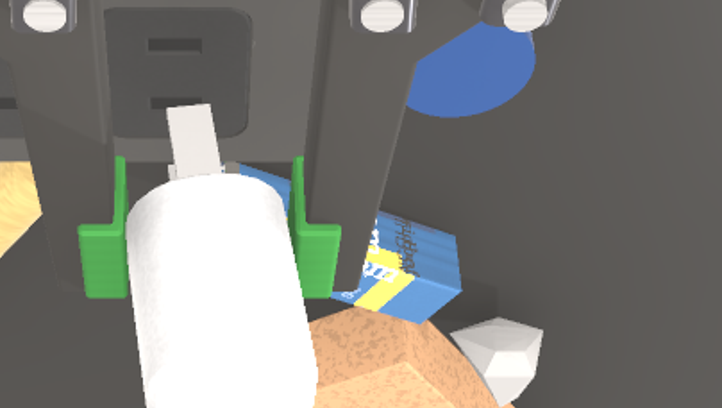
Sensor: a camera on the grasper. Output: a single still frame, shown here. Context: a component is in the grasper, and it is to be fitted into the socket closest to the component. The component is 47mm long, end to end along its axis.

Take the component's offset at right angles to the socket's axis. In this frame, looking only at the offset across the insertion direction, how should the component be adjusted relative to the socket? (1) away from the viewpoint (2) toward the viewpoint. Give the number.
2

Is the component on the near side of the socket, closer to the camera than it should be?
No

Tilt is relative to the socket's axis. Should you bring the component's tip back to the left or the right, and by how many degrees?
The right, 7°

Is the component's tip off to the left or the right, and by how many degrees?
The left, 7°

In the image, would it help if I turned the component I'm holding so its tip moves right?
Yes

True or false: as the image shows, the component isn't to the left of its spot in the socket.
True
